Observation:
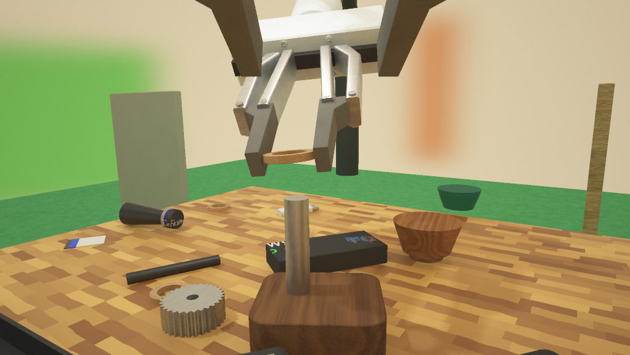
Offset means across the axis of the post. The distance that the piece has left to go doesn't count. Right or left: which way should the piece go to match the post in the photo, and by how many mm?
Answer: Right, 2.9 mm
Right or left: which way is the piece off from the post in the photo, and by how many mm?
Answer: Left, 2.9 mm
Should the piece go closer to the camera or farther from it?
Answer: Farther
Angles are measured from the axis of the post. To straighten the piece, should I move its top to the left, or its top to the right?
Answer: Top to the right
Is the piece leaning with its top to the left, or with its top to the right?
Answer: Top to the left
